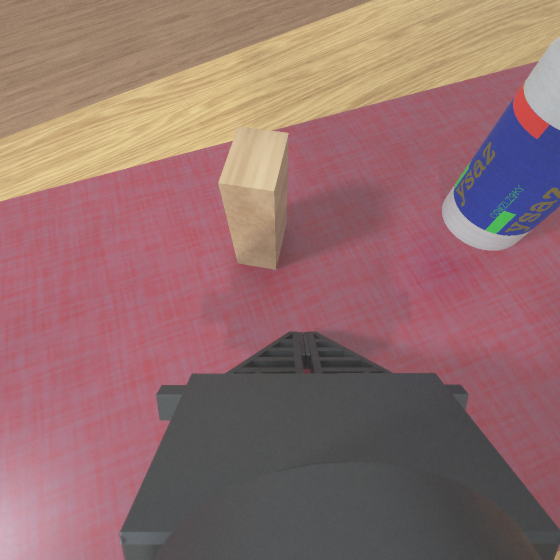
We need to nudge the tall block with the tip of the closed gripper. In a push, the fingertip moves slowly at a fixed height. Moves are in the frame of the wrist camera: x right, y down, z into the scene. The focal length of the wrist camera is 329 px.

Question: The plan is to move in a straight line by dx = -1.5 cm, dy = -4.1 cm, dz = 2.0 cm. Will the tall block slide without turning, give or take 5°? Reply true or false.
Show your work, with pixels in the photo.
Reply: The push goes from [302, 338] to [270, 253].
In the photo, it goes mostly up.
The center of mass is at [259, 207]. Projected to the push's height, it's at [261, 232].
The push's line passes through the center of mass.
Pushing up, through the center of mass, slides it with almost no turn.
Answer: true
